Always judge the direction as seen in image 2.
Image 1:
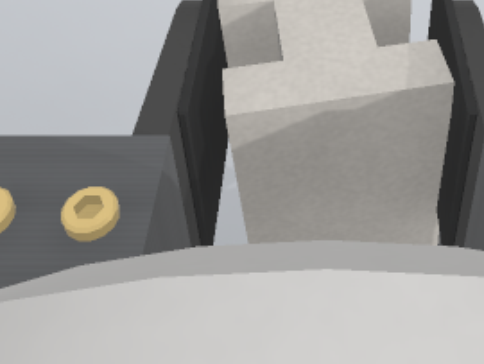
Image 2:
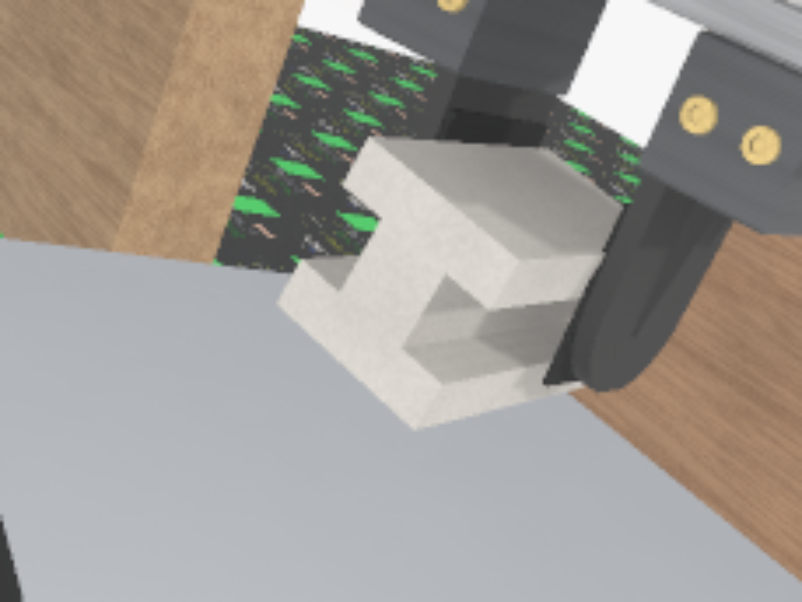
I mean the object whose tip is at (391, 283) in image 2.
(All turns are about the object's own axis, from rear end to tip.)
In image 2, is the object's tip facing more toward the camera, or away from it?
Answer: Toward
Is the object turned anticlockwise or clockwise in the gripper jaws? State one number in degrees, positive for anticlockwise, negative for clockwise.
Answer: -9
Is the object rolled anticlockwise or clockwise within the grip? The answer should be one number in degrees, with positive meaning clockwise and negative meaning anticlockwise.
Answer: 9
